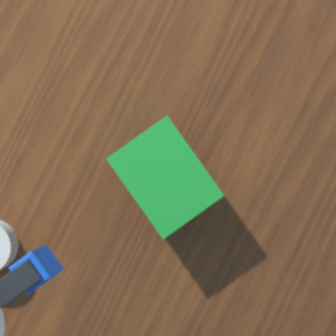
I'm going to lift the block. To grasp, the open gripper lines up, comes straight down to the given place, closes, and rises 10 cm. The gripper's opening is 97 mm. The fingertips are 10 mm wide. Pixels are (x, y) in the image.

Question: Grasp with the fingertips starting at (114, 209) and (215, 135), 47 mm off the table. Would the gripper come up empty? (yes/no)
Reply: no
